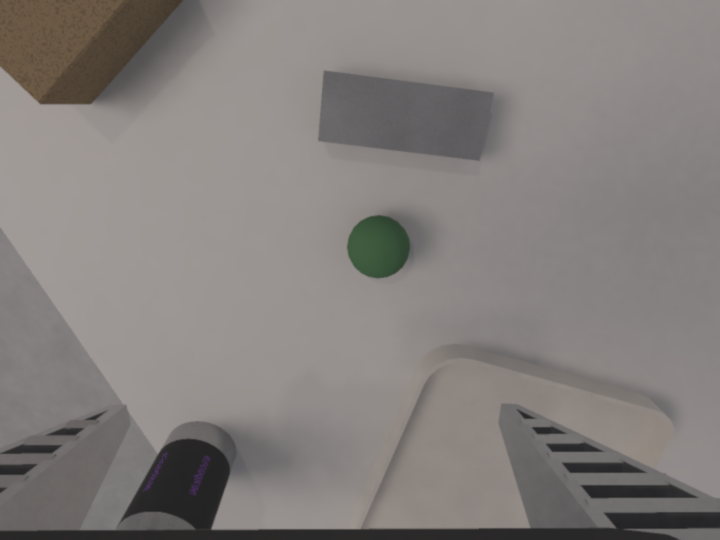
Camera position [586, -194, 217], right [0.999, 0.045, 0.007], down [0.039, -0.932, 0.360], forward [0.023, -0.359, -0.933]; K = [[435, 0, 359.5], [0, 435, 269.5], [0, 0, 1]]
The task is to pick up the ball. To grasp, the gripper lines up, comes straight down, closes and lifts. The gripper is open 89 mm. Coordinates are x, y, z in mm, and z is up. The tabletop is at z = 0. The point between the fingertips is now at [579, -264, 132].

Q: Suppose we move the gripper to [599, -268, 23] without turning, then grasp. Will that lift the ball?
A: No

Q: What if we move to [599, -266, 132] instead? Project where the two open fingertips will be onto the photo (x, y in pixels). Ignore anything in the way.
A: [215, 424] and [581, 423]

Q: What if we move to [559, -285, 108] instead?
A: [111, 415] and [401, 415]
